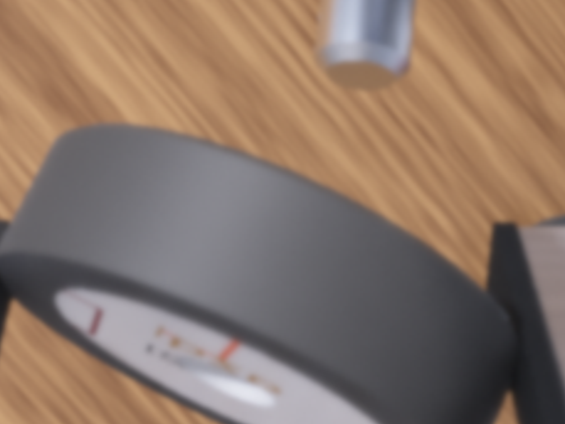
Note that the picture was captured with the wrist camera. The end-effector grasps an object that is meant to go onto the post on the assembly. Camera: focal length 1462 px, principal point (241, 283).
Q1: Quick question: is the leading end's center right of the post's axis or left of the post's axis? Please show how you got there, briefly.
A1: Leading end at (284, 256), post at (360, 75)
Gap along the axis ≈ 16.7 mm
Pushed straight on, it lands at (306, 76)
Its miss has a component of 54.0 px left
Scale that way ≈ 11.52 px/mm
Offset = 54.0 / 11.52 = 4.7 mm
Final answer: Left

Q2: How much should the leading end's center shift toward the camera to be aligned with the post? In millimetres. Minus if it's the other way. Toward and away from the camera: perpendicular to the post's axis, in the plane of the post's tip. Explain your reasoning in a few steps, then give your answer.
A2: Leading end at (284, 256), post at (360, 75)
Gap along the axis ≈ 16.7 mm
Pushed straight on, it lands at (306, 76)
Its miss has a component of 6.3 px away from the camera
Scale that way ≈ 4.94 px/mm
Offset = 6.3 / 4.94 = 1.3 mm
Final answer: 1.3

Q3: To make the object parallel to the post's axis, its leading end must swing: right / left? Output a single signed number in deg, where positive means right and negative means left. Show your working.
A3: Leading end at (284, 256)
10 mm back along its center line: (234, 361)
If it were straight, that would be at (270, 371)
The difference has a component of 36.9 px left
At about 12.15 px/mm, that's 36.9 / 12.15 = 3.0 mm
Its tail end leans asin(3.0 / 10) = 17° that way, so its leading end points right
Final answer: -17

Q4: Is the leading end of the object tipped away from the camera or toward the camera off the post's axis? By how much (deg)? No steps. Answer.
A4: 1° toward

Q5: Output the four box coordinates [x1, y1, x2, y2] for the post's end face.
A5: [325, 59, 395, 90]
